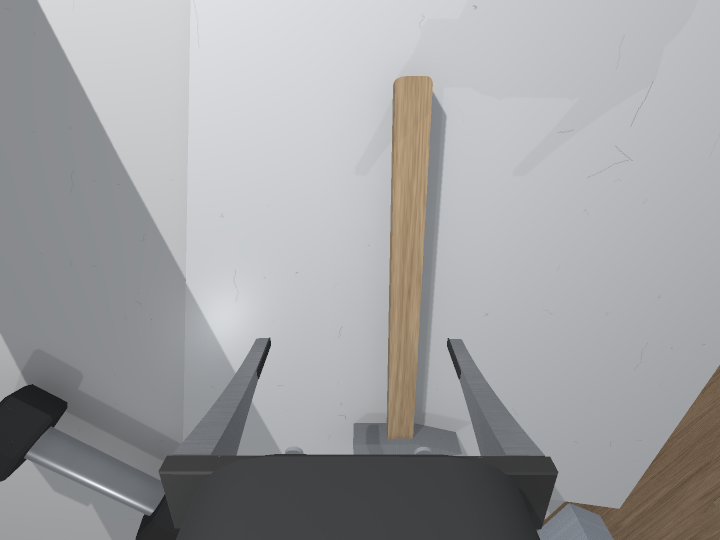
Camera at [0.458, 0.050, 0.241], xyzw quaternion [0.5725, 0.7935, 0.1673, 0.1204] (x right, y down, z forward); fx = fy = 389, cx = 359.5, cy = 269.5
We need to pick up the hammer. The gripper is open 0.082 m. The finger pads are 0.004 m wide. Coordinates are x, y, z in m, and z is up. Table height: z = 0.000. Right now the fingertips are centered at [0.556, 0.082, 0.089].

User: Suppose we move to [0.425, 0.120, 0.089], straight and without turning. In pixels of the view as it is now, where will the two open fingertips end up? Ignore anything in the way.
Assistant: [460, 71] and [695, 72]

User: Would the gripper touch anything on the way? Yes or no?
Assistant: No
